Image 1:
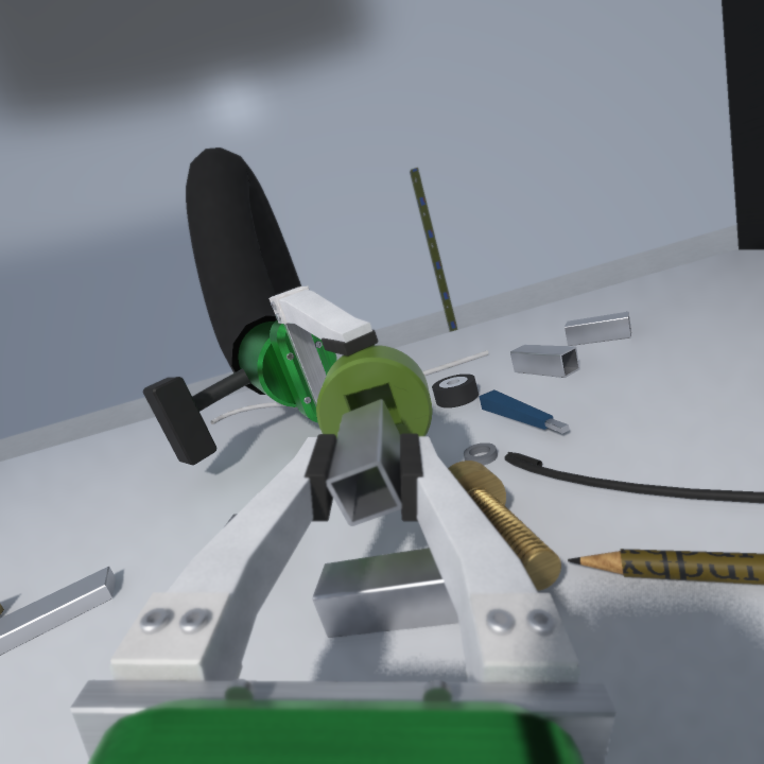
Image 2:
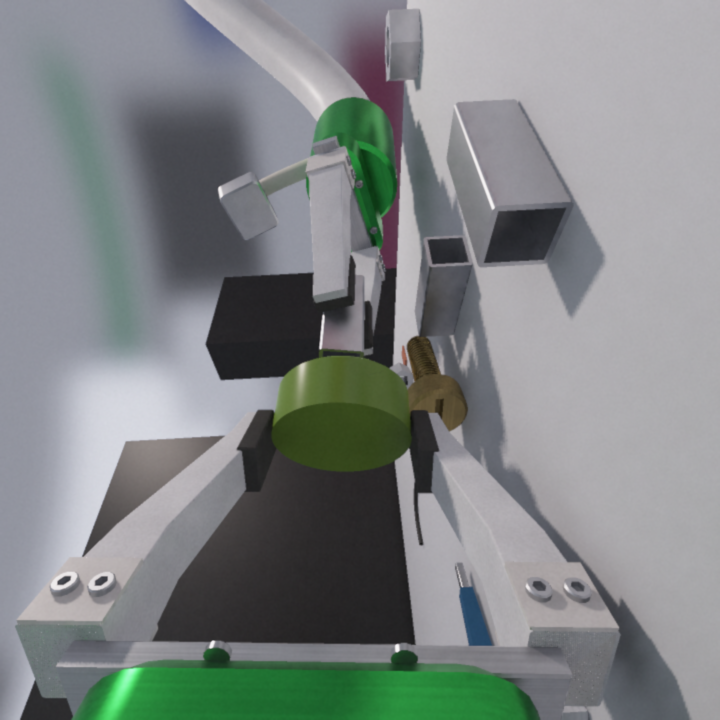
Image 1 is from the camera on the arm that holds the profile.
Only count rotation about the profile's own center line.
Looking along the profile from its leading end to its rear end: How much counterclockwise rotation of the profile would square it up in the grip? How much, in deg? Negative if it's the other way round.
23
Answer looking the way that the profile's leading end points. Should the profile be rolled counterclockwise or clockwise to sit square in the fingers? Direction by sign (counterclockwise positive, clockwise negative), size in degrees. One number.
-23
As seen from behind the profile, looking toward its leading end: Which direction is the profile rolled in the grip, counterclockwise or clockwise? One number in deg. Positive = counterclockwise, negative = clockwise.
23
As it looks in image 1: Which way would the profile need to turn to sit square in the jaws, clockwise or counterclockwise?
clockwise
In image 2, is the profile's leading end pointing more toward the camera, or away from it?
toward
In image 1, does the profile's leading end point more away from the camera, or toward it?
away
